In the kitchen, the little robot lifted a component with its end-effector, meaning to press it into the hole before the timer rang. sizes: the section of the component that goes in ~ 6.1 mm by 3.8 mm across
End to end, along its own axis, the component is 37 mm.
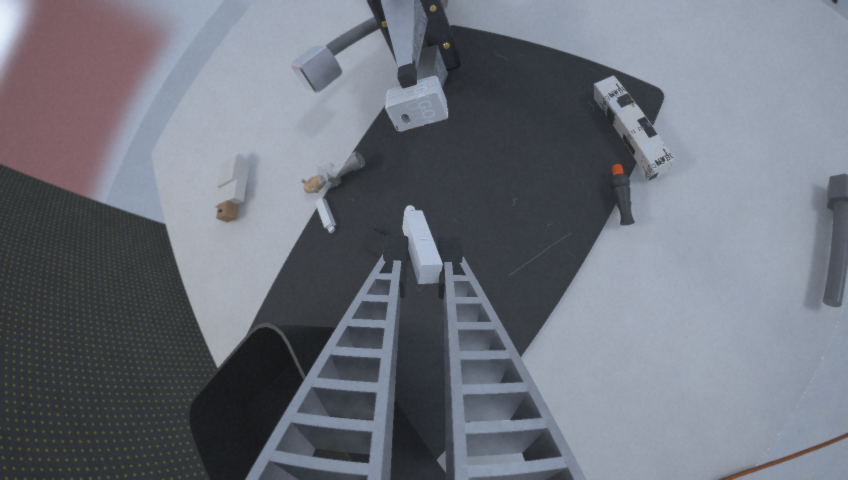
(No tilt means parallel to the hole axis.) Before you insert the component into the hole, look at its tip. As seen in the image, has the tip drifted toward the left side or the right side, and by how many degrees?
The left side, 10 degrees

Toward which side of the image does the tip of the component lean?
Left

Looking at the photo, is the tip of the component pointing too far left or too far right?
It's pointing too far left.

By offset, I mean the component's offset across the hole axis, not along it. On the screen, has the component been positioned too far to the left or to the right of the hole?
It has been positioned too far to the right.

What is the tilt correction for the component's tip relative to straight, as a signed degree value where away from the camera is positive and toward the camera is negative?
-19°

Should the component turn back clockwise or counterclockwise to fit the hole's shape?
counterclockwise

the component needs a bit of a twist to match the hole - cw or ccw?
ccw

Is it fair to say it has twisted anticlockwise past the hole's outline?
No
